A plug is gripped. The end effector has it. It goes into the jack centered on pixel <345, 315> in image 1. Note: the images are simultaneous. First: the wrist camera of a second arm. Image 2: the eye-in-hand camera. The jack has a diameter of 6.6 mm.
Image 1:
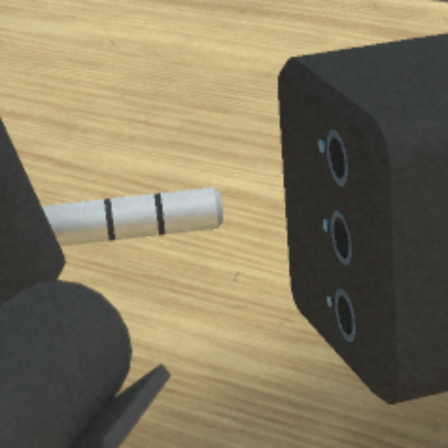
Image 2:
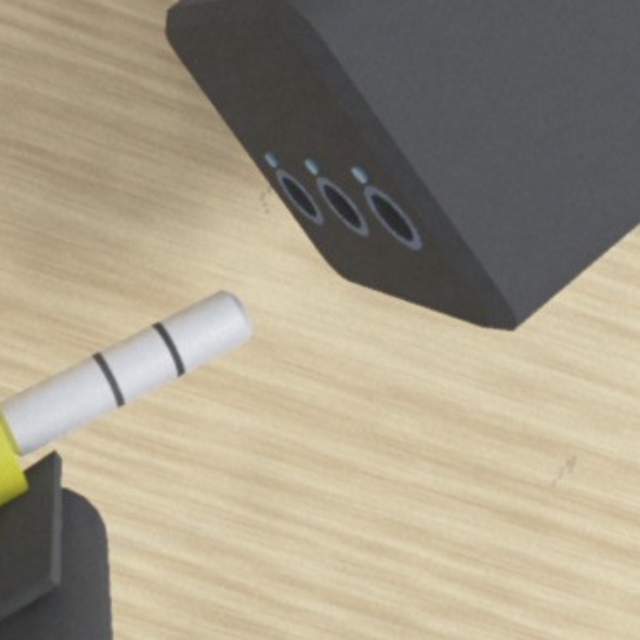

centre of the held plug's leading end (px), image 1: (221, 207)
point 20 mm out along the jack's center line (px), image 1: (227, 340)
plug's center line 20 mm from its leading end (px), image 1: (89, 222)
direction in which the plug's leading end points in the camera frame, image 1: [0.98, -0.12, 0.15]
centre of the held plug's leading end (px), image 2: (241, 311)
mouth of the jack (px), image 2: (299, 196)
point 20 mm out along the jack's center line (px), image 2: (180, 293)
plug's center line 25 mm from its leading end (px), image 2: (42, 413)
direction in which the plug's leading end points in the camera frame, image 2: [0.89, -0.42, 0.16]
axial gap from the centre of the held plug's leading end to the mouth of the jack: 19 mm
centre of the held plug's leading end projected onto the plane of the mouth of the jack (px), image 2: (369, 207)
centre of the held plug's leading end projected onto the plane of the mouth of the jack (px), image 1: (336, 186)

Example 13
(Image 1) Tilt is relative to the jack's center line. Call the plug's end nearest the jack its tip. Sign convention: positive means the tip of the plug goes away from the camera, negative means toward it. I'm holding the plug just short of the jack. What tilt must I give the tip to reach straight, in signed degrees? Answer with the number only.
11

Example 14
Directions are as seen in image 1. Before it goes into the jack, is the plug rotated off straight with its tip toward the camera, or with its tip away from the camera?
It's rotated with its tip toward the camera.

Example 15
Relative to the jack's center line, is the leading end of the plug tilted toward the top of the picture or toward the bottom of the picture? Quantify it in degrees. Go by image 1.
down, 4 deg

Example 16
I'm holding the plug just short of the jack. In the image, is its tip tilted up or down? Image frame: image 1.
Down

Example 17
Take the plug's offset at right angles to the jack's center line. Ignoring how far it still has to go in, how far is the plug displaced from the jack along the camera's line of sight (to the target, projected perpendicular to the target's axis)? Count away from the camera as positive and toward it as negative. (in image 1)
-8 mm
